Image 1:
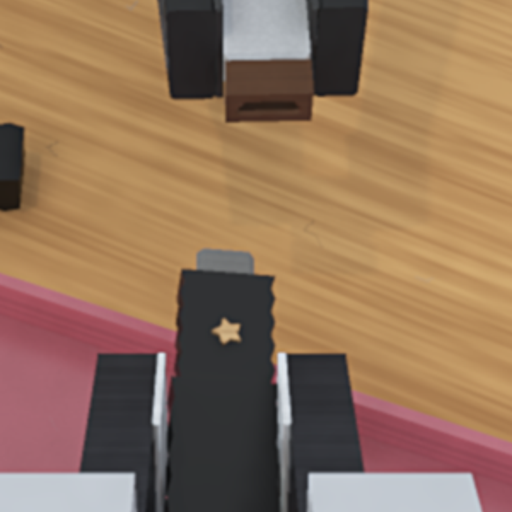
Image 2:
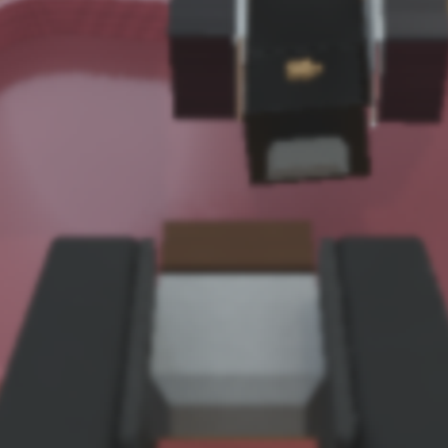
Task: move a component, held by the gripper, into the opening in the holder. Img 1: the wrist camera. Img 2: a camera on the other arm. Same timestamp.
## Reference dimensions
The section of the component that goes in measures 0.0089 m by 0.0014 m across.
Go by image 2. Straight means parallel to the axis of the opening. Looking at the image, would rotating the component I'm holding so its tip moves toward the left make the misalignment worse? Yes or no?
Yes
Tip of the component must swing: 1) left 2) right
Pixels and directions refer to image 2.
2
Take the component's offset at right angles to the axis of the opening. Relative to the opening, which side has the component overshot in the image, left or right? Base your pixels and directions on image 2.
Right
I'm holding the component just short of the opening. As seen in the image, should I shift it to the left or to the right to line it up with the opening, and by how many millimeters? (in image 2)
To the left, 7 mm
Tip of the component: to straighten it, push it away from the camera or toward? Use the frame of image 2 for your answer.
Away
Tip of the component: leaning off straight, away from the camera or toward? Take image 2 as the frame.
Toward
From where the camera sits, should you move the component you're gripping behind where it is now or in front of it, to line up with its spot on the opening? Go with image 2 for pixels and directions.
In front
